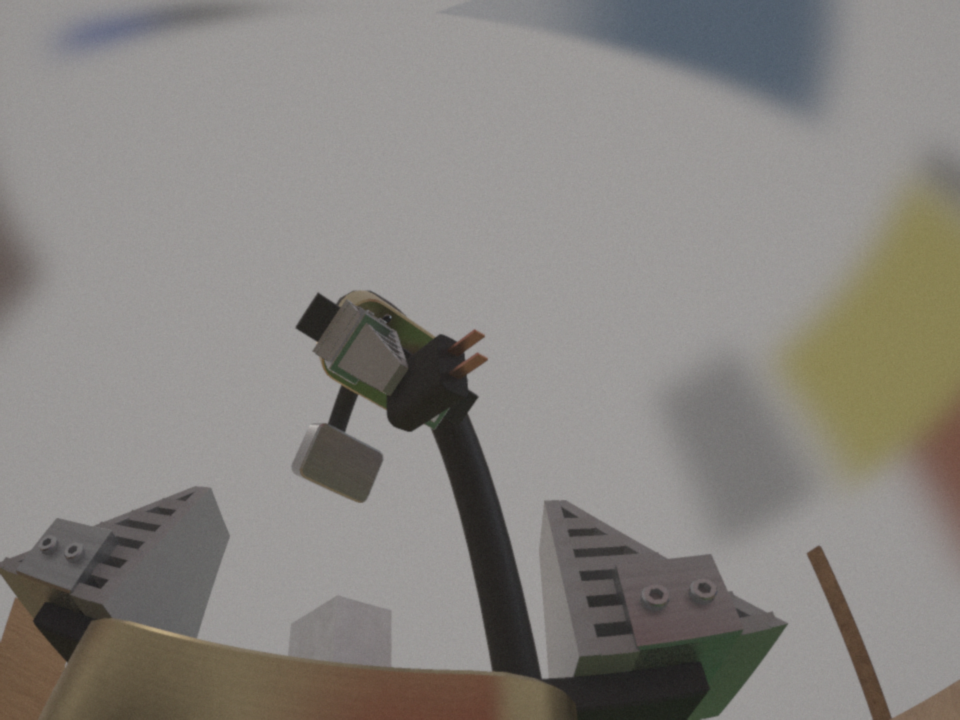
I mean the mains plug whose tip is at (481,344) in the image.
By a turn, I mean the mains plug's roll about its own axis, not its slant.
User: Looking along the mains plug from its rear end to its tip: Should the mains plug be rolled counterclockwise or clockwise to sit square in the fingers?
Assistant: counterclockwise
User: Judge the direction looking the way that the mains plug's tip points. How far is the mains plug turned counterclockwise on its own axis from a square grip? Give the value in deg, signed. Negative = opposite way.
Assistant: -10
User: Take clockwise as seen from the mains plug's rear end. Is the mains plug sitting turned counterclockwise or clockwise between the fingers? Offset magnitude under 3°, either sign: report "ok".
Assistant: clockwise
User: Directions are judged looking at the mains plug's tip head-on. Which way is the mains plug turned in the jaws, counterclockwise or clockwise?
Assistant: counterclockwise
